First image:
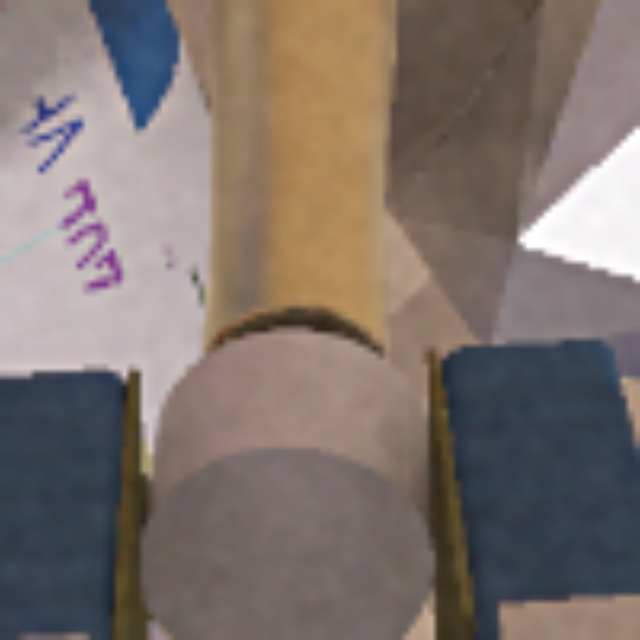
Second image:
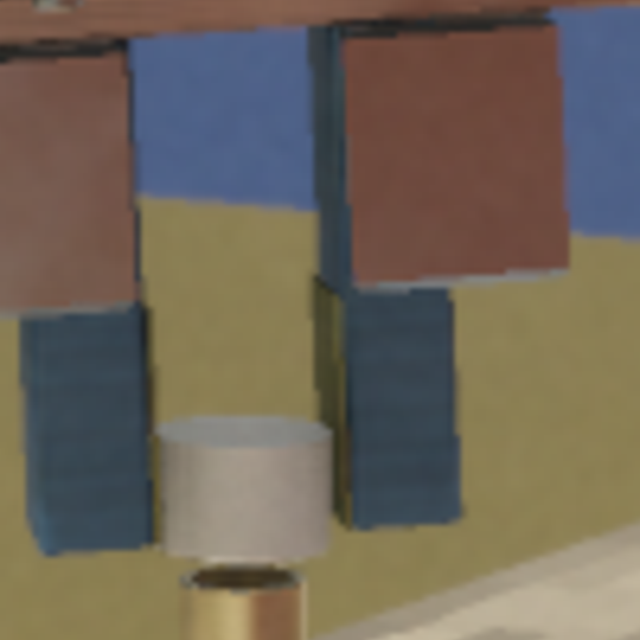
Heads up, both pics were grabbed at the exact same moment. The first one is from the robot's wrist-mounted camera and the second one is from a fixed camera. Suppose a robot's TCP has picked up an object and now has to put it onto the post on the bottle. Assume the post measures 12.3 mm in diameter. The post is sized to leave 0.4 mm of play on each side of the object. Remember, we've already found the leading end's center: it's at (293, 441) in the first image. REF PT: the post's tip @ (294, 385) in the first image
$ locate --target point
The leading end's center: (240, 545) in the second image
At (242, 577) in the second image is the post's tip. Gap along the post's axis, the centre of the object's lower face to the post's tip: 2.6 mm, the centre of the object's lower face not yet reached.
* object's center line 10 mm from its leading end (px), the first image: (286, 554)
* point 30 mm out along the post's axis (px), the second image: (241, 266)
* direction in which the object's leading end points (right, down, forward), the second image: [-0.02, 1.00, -0.01]
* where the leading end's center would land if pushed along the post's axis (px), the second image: (241, 572)
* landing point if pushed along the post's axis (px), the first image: (293, 414)
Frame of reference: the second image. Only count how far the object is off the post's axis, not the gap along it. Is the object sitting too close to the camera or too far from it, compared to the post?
Too far
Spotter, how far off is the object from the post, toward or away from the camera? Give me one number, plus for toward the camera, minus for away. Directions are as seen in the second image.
-2.3 mm
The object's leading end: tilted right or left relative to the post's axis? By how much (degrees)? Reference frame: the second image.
left, 1.3 degrees
